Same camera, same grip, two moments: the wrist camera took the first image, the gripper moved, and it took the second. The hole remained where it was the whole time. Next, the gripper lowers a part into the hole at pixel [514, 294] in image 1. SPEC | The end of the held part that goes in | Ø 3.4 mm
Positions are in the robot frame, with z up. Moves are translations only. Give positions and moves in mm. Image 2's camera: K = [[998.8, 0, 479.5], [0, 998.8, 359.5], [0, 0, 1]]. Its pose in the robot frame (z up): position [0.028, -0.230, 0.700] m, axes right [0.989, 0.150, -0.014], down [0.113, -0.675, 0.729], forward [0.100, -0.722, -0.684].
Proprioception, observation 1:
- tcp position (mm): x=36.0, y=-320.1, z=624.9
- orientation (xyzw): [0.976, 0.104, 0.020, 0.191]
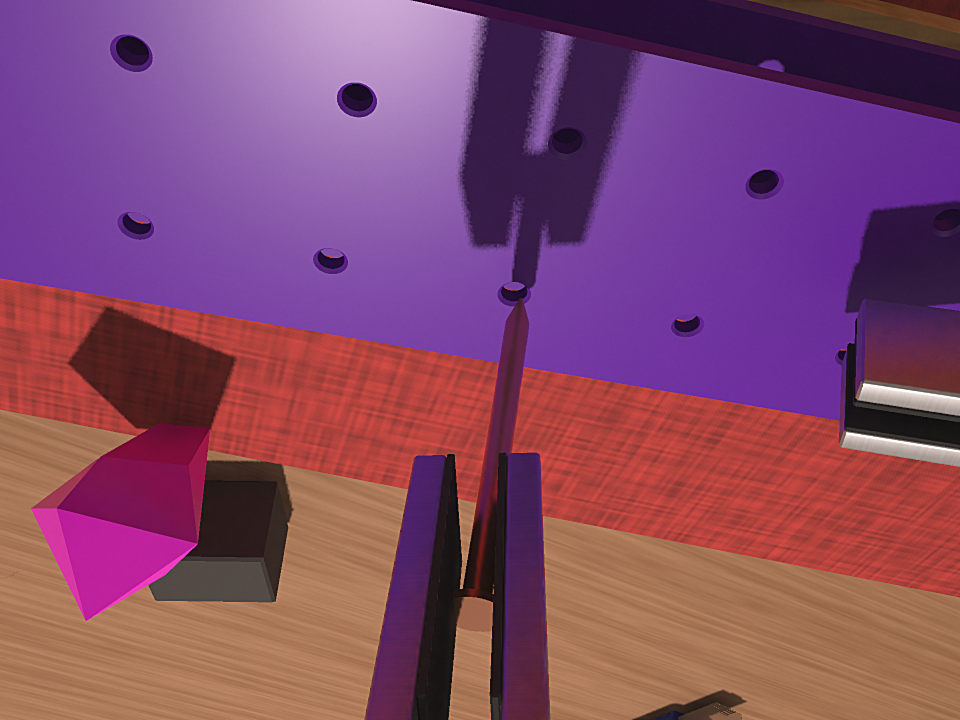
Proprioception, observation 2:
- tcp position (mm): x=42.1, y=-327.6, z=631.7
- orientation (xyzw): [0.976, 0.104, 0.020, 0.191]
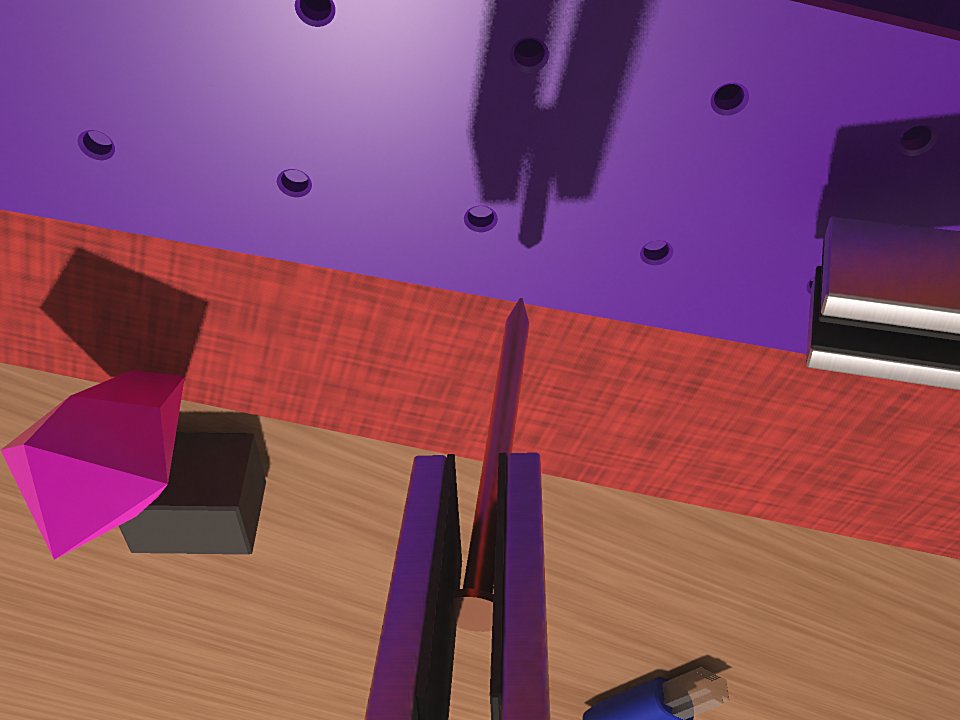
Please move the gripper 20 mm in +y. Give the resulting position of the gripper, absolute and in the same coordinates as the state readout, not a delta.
x=42.1, y=-307.6, z=631.7

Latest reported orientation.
[0.976, 0.104, 0.020, 0.191]
